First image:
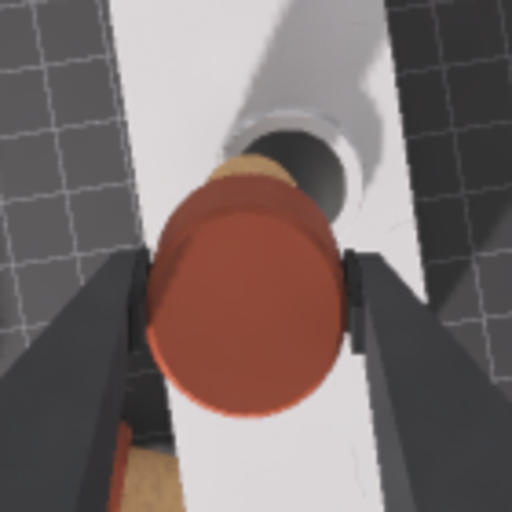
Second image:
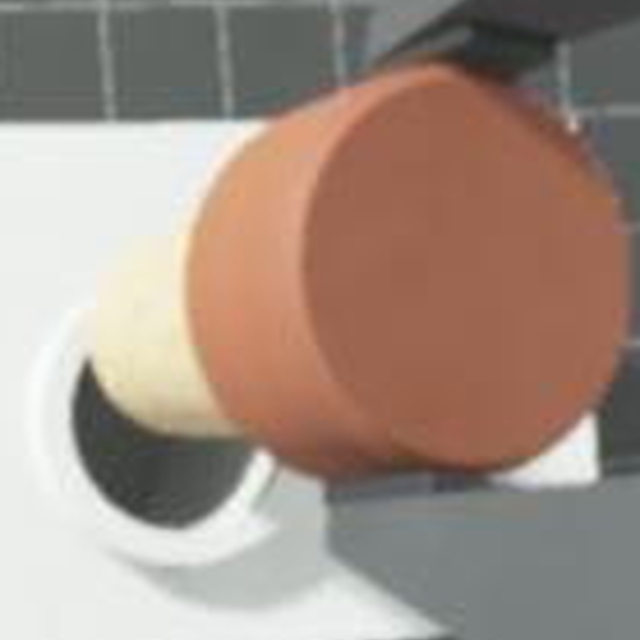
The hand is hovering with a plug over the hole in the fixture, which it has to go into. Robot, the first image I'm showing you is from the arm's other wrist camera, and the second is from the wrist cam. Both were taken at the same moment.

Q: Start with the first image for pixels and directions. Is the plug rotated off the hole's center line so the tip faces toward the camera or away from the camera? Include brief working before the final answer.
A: If it were straight, the plug would be seen about 28° from end-on
It's seen about 17° from end-on
Its tail end leans 28 - 17 = 11° toward the camera, so its tip points away from the camera
So: Away

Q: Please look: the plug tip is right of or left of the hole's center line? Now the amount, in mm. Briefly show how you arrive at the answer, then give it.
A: Tip at (249, 207), hole at (288, 186)
Gap along the axis ≈ 3.5 mm
Pushed straight in, it lands at (249, 196)
Its miss has a component of 39.7 px left
Scale that way ≈ 6.37 px/mm
Offset = 39.7 / 6.37 = 6.2 mm
So: Left, 6.2 mm

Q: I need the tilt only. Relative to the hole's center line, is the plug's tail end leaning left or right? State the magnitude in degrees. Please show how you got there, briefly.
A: Tip at (249, 207)
30 mm back along its center line: (247, 280)
If it were straight, that would be at (249, 323)
The difference has a component of 0.9 px left
At about 7.58 px/mm, that's 0.9 / 7.58 = 0.1 mm
Its tail end leans asin(0.1 / 30) = 0° that way
So: 0 deg

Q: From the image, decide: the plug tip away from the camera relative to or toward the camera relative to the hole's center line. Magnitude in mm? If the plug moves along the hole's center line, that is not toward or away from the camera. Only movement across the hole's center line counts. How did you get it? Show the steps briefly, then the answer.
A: The first image: tip at (249, 207), hole at (288, 186)
The second image: tip at (180, 334), hole at (181, 417)
Let g be the gap along the axis, d the offset away from the first image's camera, and s the offset to the right in the first image
s ≈ -6.2 mm
In the first image it looks 2.7 mm out along the axis: 0.45 g + 0.89 d + 0.03 s = 2.7
In the second image it looks 1.6 mm out along the axis: 0.27 g - 0.91 d - 0.31 s = 1.6
Solving: g = 3.6 mm, d = 1.4 mm
So: Away, 1.4 mm

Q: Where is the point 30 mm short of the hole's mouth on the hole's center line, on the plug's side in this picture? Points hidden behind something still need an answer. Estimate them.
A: (295, 296)

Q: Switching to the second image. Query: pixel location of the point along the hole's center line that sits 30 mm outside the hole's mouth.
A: (299, 386)

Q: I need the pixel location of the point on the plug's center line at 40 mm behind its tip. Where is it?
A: (464, 271)

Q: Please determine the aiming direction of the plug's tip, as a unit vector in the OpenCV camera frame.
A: [-0.40, 0.02, 0.92]

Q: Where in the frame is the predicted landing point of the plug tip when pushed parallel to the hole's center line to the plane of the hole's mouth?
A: (169, 338)

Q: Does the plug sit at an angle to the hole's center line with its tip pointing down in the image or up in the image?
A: Up

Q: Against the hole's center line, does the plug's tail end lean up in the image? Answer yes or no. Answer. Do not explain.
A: No
